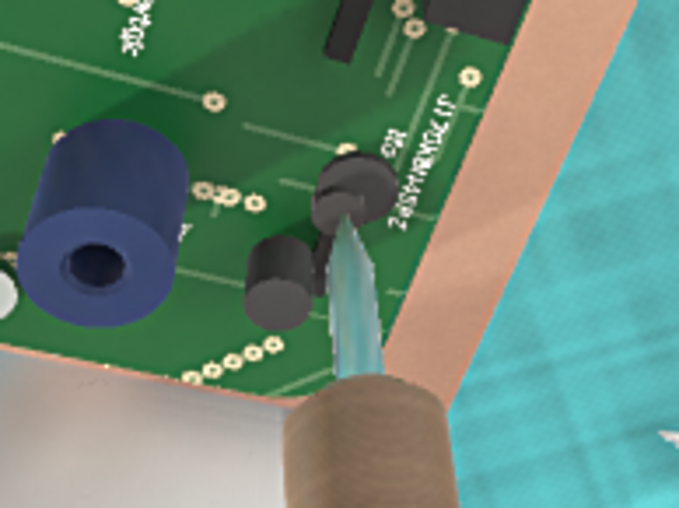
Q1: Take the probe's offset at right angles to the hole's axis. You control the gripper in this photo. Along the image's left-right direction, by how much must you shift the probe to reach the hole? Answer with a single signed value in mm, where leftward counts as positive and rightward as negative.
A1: +19.2 mm
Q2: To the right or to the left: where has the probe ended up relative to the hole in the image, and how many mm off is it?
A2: To the right, 19.2 mm
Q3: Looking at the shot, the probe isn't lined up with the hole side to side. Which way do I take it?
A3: Left
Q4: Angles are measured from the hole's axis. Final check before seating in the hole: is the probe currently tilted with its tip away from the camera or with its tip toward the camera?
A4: It is tilted with its tip 13° toward the camera.
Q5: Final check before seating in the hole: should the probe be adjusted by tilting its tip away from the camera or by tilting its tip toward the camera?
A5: It should be adjusted by tilting its tip 13° away from the camera.
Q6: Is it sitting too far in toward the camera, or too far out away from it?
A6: Too far in toward the camera
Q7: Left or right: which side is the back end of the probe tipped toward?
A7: Right
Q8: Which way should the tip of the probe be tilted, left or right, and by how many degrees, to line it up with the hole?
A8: Right, 6 degrees
